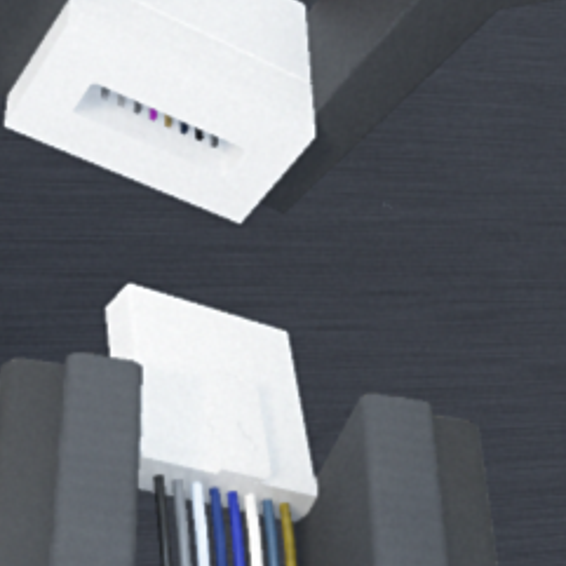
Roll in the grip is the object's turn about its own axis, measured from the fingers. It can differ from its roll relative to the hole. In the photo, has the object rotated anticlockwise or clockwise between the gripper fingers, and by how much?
It has rotated 21° clockwise between the fingers.
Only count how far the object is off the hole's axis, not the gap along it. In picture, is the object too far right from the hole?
Yes
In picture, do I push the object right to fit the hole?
No
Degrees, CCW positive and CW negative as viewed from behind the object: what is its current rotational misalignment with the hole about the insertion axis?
-3°
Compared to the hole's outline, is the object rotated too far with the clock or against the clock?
with
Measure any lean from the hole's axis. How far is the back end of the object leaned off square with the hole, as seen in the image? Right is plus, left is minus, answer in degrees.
7°
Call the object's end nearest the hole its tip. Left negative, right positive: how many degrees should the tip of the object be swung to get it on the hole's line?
7°
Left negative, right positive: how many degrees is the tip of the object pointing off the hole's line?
-7°
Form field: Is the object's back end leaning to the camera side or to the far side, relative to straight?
The back end leans 4° to the far side.
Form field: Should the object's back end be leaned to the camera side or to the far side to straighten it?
The back end should be leaned 4° to the camera side.
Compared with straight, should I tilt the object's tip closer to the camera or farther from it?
Farther from the camera.
